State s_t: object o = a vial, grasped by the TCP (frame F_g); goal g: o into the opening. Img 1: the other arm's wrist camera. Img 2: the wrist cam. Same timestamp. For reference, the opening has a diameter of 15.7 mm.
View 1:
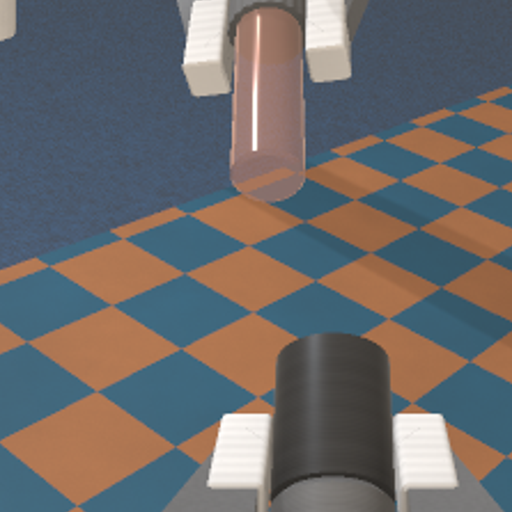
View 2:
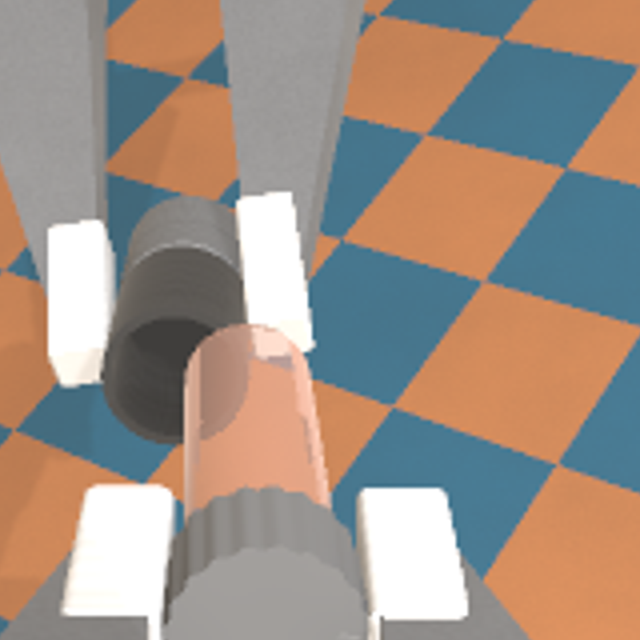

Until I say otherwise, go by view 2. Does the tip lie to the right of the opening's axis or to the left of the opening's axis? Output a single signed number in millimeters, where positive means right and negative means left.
8
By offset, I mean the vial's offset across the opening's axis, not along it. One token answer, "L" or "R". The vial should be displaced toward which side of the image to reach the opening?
L
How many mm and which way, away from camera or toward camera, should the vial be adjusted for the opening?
13 mm away from the camera.
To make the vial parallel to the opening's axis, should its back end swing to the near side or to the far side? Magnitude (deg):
0°
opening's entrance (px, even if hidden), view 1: (332, 364)
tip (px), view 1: (268, 179)
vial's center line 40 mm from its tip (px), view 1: (268, 33)
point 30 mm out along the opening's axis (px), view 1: (332, 221)
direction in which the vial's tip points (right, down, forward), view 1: [0.04, 0.73, -0.68]
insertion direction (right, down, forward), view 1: [0.00, 0.74, -0.67]
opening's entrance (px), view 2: (174, 377)
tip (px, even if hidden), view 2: (247, 378)
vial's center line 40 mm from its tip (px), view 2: (262, 575)
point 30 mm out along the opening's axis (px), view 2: (160, 488)
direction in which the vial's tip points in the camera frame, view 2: [-0.03, -0.26, 0.96]
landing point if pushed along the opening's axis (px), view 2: (250, 279)
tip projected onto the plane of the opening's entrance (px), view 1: (259, 325)
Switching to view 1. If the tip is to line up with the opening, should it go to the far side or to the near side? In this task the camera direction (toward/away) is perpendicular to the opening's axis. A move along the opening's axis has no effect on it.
far side
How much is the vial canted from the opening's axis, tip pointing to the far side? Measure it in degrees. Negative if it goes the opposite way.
-1
